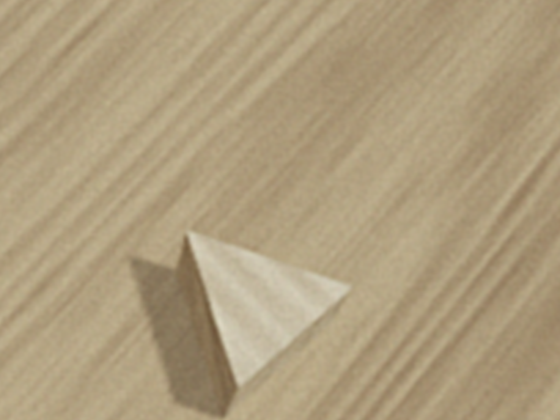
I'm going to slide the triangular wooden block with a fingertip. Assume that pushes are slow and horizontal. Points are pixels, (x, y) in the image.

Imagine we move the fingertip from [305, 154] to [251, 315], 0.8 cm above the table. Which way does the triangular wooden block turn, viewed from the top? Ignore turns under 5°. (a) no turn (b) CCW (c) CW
a
